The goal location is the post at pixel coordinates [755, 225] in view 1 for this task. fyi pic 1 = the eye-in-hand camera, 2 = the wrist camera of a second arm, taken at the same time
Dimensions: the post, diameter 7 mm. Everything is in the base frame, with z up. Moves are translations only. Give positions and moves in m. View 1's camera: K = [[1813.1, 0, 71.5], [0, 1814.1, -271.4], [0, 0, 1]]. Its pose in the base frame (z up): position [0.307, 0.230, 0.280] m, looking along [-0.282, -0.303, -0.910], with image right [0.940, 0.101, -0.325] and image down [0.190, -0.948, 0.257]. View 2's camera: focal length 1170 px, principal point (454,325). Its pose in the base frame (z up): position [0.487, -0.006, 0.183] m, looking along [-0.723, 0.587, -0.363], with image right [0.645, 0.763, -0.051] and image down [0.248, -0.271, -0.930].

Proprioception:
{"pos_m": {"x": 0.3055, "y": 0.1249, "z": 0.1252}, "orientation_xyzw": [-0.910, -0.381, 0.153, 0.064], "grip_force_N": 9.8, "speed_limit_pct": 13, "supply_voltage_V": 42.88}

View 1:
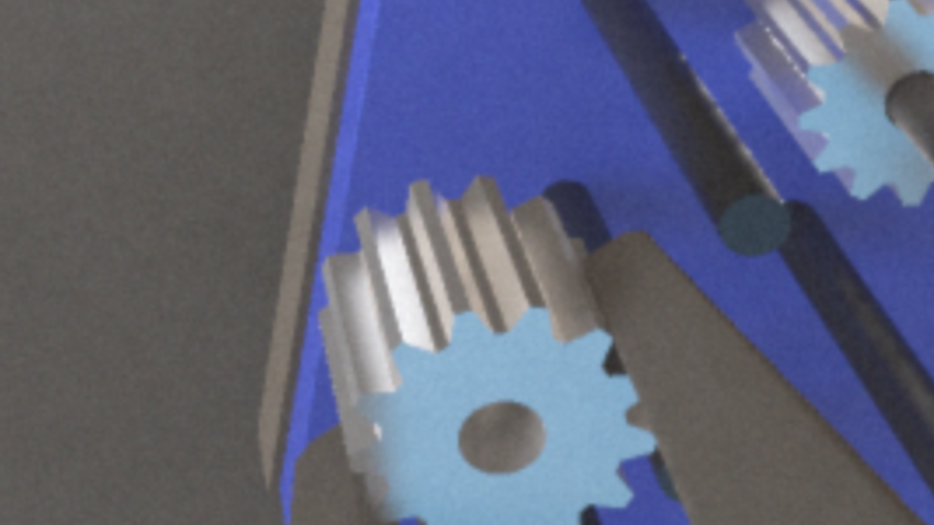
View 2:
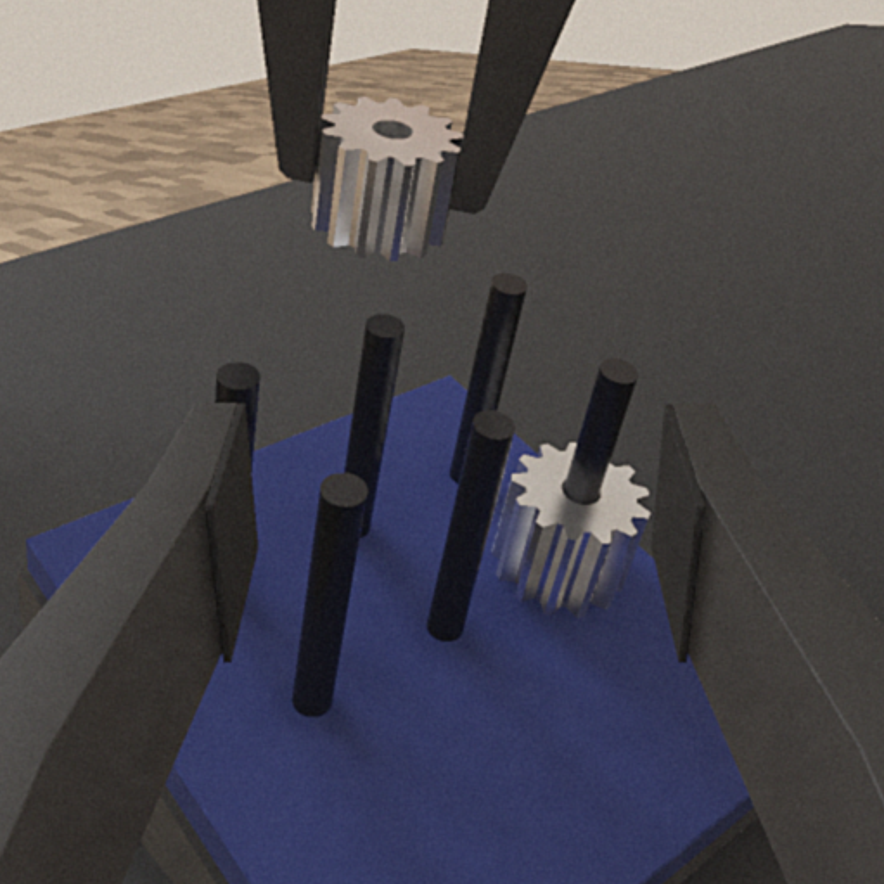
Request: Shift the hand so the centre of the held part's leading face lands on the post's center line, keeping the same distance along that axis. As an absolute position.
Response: {"x": 0.3321, "y": 0.1356, "z": 0.1160}
